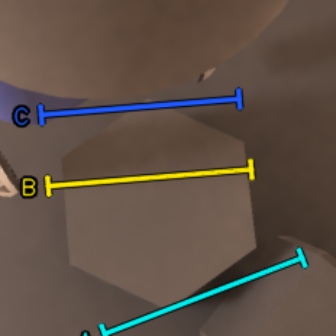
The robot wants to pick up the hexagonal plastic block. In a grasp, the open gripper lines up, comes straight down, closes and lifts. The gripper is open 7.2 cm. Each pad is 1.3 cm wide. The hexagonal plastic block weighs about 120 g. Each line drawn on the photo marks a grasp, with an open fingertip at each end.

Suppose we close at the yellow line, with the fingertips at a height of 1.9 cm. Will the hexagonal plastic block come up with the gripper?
Yes.
